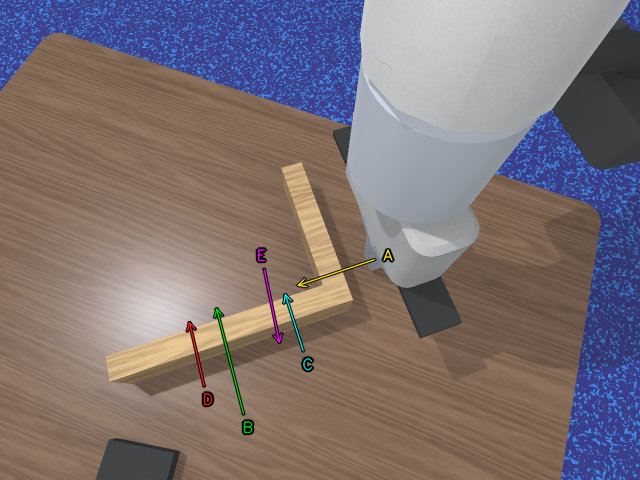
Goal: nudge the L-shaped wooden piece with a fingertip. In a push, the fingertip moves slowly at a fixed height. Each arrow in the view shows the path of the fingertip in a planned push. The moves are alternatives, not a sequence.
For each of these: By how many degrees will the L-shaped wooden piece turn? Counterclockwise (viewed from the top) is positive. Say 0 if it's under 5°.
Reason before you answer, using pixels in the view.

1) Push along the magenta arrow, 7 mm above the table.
Center of mass: (266, 291)
Path: (264, 269) to (279, 342)
Looking along the push, its line passes 1 mm left of the center of mass.
That leaves almost no lever to turn it.
Answer: 0

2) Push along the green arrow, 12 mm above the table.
Center of mass: (266, 291)
Path: (243, 414) to (216, 308)
Looking along the push, its line passes 35 mm left of the center of mass.
Pushing on the left turns it clockwise.
Answer: -21

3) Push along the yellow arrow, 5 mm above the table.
Center of mass: (266, 291)
Path: (374, 259) to (298, 285)
The line of the push goes through the center of mass.
That leaves almost no lever to turn it.
Answer: 0
